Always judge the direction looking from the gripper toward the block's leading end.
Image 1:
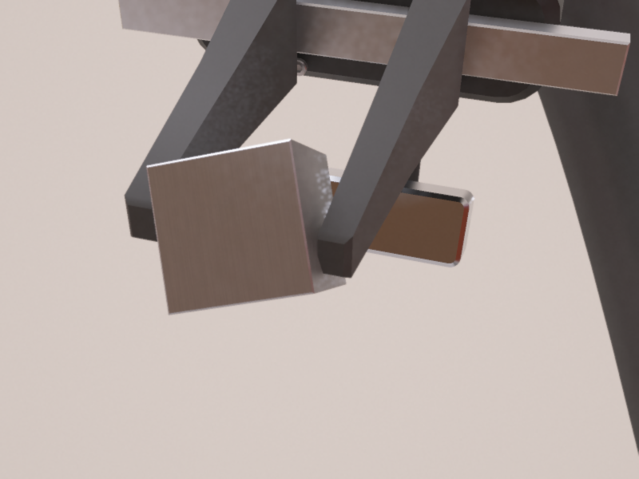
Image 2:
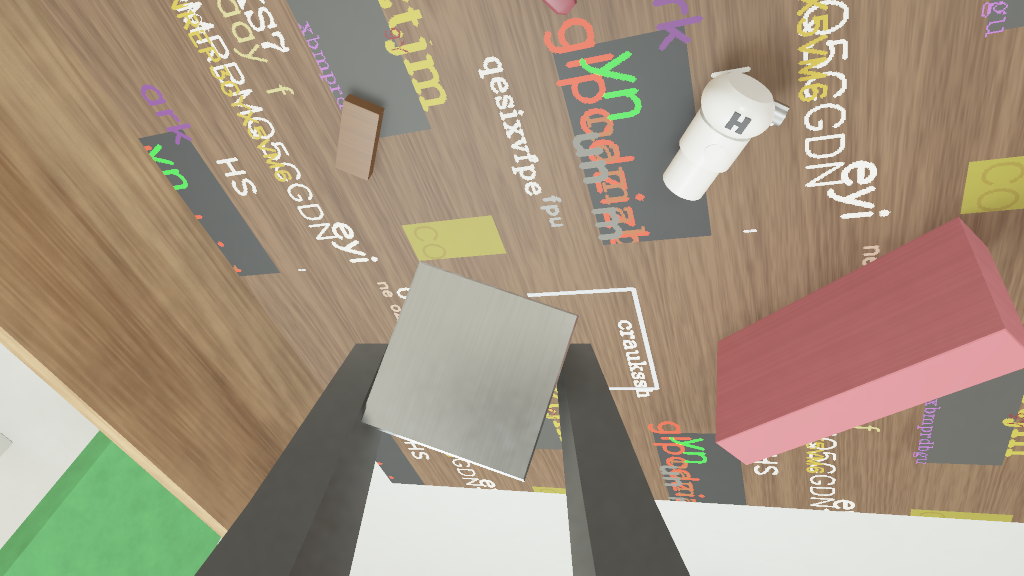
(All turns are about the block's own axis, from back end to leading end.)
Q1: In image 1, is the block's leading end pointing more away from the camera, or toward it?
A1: toward
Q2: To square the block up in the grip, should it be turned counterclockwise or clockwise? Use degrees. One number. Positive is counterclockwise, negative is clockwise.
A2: 19
